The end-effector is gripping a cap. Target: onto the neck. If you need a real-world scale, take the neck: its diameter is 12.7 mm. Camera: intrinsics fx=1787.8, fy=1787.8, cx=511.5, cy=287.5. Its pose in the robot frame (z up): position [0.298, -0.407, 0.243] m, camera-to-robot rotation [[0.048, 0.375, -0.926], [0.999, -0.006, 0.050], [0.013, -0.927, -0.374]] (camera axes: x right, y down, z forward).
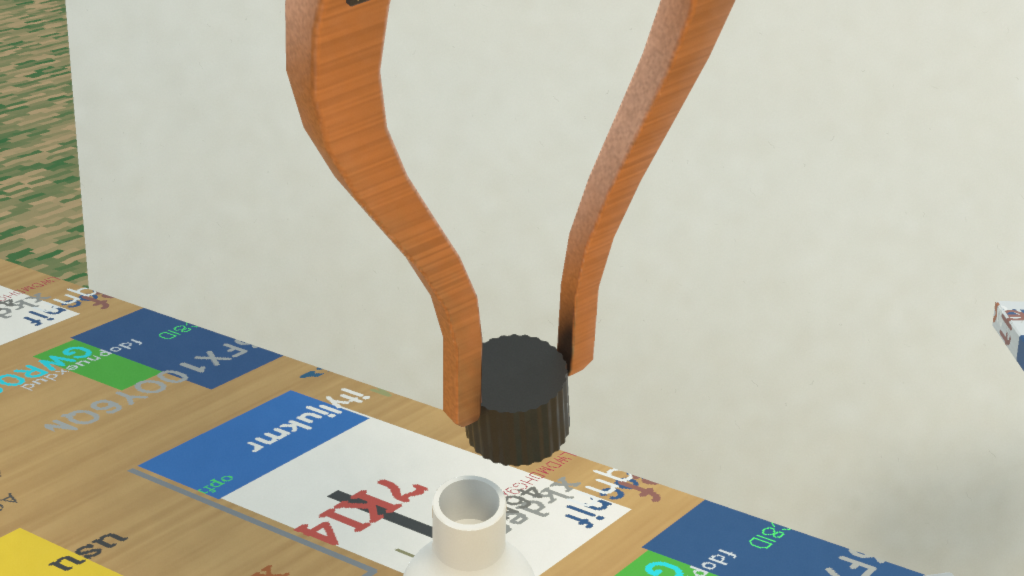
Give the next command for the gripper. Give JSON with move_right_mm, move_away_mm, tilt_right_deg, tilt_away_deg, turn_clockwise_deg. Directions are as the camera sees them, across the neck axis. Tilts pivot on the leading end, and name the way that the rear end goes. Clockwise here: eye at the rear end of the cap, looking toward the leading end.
{"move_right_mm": -8.0, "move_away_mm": -6.0, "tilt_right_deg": 4, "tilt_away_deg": 3, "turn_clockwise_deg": 0}

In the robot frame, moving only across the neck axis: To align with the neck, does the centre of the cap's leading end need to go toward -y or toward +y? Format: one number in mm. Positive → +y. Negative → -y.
-8.3

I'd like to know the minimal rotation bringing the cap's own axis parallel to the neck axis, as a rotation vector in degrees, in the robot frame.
[-4, -3, 1]

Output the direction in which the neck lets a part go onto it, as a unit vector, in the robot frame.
[-0.32, 0.01, -0.95]
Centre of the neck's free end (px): [469, 501]
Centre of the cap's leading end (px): [517, 426]
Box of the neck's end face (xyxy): [432, 474, 506, 529]
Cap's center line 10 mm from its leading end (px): [514, 385]
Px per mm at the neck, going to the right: 5.9
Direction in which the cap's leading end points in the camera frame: [0.06, 0.72, 0.69]

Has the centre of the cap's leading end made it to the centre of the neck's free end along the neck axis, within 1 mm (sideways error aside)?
No
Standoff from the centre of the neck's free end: 12.3 mm
